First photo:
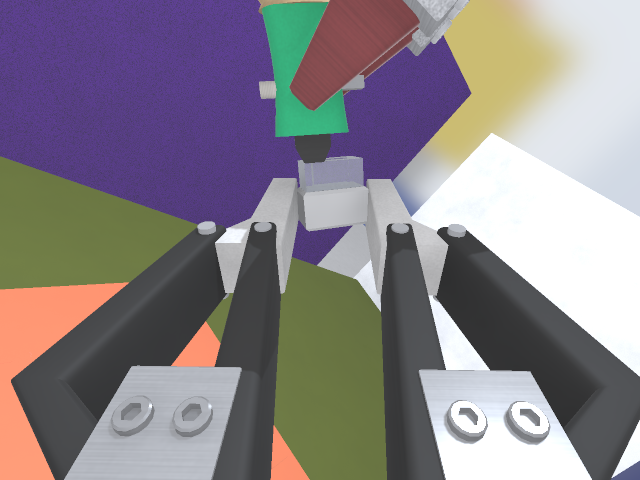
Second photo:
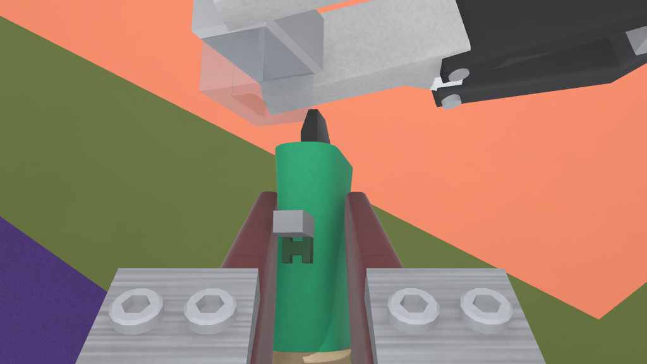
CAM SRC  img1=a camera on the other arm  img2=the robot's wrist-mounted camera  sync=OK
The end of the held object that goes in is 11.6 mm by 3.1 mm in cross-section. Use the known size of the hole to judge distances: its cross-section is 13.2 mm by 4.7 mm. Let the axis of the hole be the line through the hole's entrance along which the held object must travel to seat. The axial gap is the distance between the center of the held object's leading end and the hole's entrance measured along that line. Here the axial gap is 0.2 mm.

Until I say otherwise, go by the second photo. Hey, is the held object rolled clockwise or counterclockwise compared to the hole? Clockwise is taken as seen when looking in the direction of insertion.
clockwise

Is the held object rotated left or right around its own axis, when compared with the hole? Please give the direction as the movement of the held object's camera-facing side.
right

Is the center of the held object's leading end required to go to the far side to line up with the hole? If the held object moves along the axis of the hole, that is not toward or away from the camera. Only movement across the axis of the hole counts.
no

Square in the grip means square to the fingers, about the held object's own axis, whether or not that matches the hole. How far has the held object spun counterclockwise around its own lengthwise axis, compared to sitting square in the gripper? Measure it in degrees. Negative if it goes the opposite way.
15

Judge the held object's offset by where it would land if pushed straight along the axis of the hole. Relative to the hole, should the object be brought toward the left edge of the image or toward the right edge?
It should be brought toward the left edge.

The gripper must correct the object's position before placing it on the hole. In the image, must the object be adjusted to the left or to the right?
To the left

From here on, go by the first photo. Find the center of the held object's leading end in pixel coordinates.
[314, 162]

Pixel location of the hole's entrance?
[329, 159]

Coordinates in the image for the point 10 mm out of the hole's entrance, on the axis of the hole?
[327, 130]

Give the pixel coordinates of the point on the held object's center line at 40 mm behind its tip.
[304, 24]

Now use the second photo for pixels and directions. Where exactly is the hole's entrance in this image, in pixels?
[259, 106]

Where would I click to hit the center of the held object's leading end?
[317, 115]

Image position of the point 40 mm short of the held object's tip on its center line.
[312, 326]

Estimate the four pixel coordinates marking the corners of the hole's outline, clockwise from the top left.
[230, 96], [253, 92], [286, 116], [265, 119]

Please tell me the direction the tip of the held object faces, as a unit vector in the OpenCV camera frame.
[0.02, -0.98, 0.22]

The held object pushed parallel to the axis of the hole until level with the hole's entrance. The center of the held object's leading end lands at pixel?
[317, 114]

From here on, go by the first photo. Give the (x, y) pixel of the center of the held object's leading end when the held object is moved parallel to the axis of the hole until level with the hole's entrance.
[314, 163]
